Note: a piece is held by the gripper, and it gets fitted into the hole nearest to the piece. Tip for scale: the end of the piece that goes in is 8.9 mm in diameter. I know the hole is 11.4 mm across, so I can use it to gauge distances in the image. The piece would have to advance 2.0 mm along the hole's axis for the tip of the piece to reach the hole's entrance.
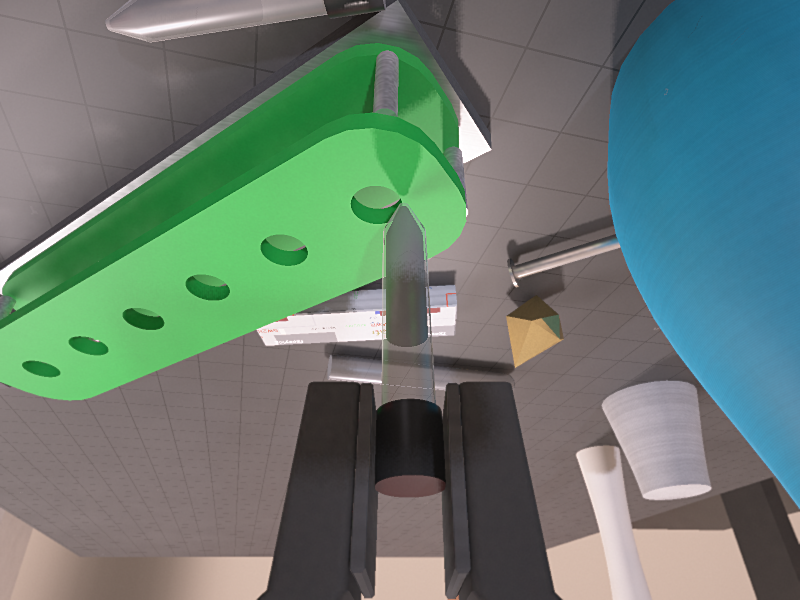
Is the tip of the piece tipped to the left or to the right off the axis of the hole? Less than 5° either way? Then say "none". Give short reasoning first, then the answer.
Tip at (403, 206)
50 mm back along its center line: (409, 426)
If it were straight, that would be at (402, 426)
The difference has a component of 6.9 px to the right
At about 6.3 px/mm, that's 6.9 / 6.3 = 1.1 mm
Its tail end leans asin(1.1 / 50) = 1° that way, so its tip points to the left
Final answer: none

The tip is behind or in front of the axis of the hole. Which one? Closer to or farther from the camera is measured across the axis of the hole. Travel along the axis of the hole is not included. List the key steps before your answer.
Tip at (403, 206), hole at (376, 205)
Gap along the axis ≈ 2.0 mm
Pushed straight in, it lands at (403, 200)
Its miss has a component of 6.4 px toward the viewer
Scale that way ≈ 3.4 px/mm
Offset = 6.4 / 3.4 = 1.9 mm
Final answer: In front

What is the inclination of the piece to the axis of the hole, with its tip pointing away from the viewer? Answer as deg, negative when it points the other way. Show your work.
Tip at (403, 206)
50 mm back along its center line: (409, 426)
If it were straight, that would be at (402, 426)
The difference has a component of 0.0 px toward the viewer
At about 2.56 px/mm, that's 0.0 / 2.56 = 0.0 mm
Its tail end leans asin(0.0 / 50) = 0° that way
Final answer: 0

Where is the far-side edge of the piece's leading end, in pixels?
(403, 210)

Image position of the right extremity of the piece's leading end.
(408, 206)

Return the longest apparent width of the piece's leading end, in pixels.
10 px

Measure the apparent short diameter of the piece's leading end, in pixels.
8 px

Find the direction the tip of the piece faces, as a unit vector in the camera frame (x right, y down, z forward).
[-0.01, -0.80, 0.59]

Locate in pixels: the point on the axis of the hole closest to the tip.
(376, 211)

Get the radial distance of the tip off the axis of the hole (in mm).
6.2 mm
